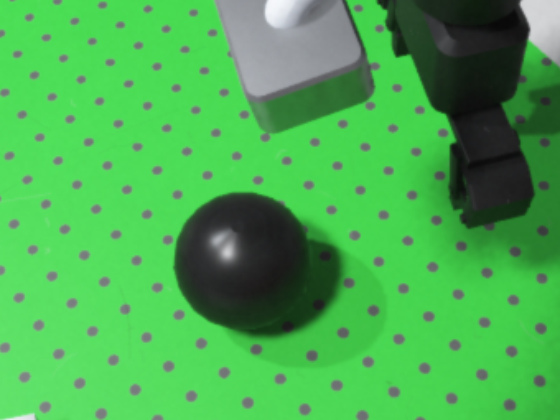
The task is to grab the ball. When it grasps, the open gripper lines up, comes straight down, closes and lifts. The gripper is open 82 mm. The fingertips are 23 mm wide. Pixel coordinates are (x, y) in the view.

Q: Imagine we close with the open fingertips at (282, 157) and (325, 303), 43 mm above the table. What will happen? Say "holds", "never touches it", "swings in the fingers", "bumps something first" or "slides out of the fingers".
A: slides out of the fingers
